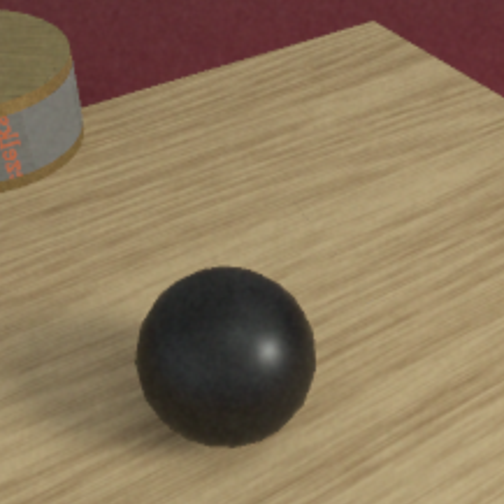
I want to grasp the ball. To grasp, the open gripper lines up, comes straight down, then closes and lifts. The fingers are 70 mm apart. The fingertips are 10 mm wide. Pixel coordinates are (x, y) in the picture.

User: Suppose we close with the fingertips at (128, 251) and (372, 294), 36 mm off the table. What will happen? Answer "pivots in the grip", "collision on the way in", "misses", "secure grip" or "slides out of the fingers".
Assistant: slides out of the fingers
